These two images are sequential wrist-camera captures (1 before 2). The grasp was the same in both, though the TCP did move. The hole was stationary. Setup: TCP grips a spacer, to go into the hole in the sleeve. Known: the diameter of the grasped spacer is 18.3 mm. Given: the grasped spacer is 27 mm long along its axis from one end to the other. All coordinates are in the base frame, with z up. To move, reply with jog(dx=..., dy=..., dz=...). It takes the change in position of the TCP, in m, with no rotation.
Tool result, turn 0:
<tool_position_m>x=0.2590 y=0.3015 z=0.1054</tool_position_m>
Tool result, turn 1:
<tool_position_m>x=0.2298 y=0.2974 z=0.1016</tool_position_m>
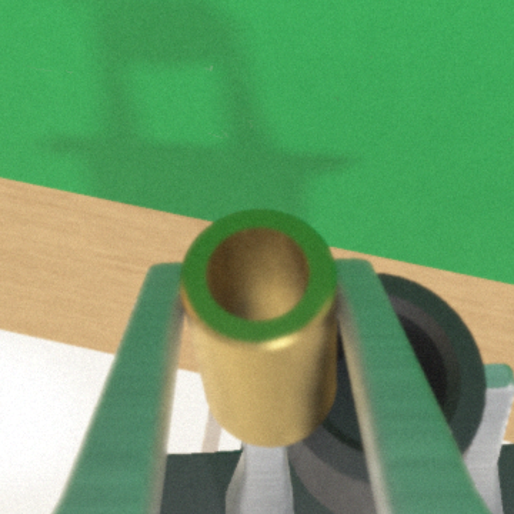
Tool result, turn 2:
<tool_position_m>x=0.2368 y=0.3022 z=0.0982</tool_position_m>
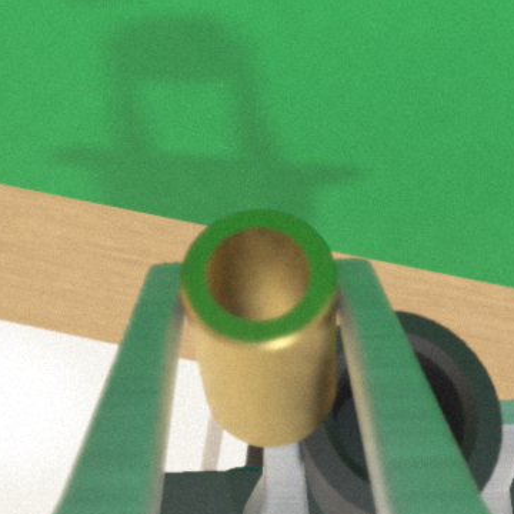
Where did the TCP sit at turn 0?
x=0.2590 y=0.3015 z=0.1054

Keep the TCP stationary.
jog(dx=0.0000, dy=0.0000, dz=0.0000)
